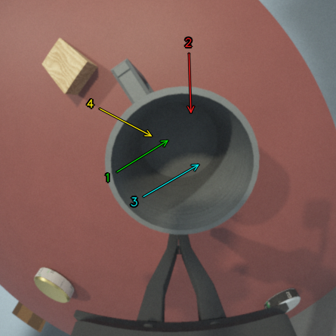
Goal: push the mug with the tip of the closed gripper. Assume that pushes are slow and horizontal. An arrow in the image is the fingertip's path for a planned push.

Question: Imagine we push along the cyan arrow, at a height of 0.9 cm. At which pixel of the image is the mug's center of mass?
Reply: (176, 142)

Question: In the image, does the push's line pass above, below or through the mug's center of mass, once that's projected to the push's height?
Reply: Below it

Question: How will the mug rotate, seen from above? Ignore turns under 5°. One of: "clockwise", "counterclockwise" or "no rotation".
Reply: counterclockwise
